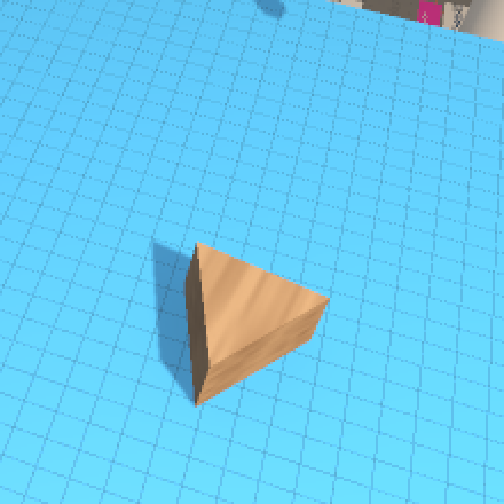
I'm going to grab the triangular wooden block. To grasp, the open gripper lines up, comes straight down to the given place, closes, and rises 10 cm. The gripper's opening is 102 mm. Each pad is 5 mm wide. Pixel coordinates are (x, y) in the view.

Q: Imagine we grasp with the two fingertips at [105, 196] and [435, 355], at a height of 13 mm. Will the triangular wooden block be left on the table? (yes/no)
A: yes
